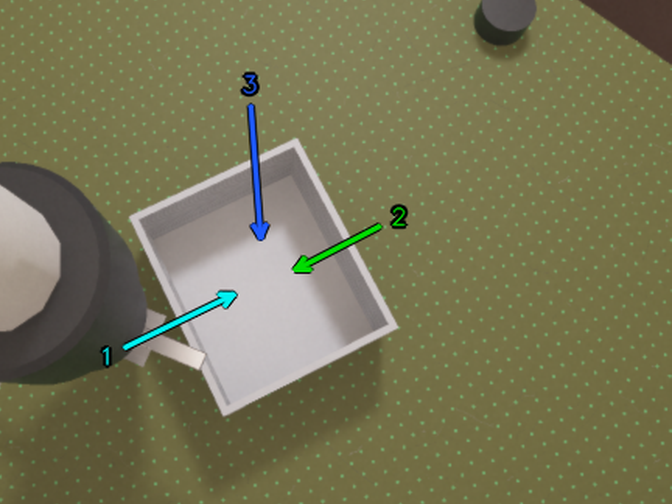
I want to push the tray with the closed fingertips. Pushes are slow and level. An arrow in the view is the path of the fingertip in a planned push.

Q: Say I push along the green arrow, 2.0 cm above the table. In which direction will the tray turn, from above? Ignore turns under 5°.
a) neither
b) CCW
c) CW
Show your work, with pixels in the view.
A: The push goes from (379, 226) to (296, 269).
In the view, it goes mostly left.
The center of mass is at (262, 281).
The push's line passes through the center of mass.
Pushing left, through the center of mass, slides it with almost no turn.
Answer: a
